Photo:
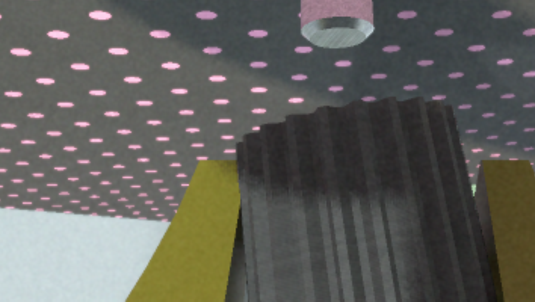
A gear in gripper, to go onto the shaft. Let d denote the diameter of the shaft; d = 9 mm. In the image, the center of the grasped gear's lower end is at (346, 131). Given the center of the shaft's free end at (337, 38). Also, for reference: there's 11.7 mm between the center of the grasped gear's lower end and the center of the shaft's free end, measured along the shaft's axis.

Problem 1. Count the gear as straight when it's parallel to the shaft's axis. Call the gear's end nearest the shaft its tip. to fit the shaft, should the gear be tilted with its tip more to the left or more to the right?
right

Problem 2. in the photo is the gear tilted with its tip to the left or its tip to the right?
left

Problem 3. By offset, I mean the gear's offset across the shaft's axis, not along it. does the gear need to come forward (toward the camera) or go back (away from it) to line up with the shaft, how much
back, 0.9 mm

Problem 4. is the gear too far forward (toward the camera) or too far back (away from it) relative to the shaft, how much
too far forward, 0.9 mm

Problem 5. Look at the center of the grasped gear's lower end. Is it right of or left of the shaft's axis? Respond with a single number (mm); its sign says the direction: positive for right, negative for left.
0.6
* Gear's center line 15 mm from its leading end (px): (369, 275)
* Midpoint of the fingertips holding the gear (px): (364, 179)
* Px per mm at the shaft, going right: 8.2
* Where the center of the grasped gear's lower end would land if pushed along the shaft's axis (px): (342, 35)
